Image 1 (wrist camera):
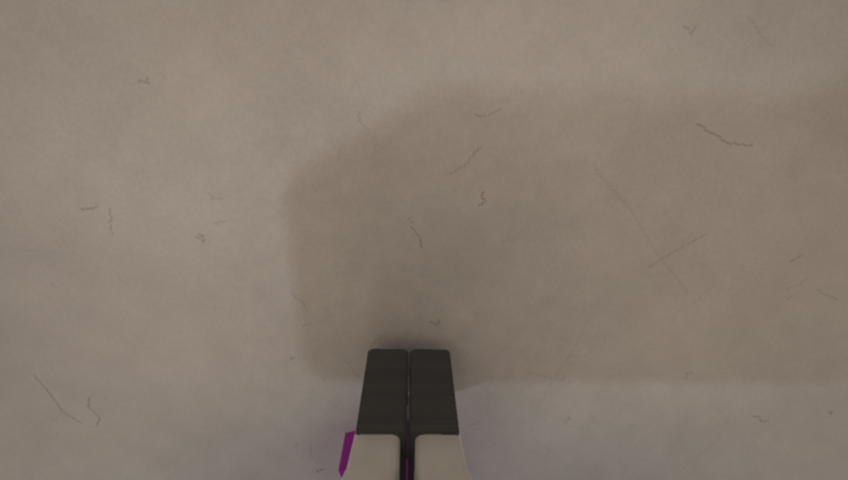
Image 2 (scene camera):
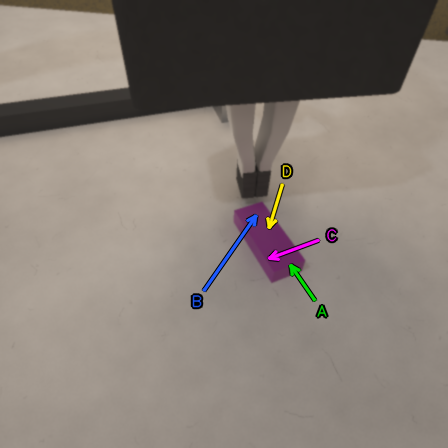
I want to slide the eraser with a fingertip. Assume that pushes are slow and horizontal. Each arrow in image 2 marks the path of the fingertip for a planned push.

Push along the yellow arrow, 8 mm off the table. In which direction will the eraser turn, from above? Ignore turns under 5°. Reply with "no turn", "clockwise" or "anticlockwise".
anticlockwise
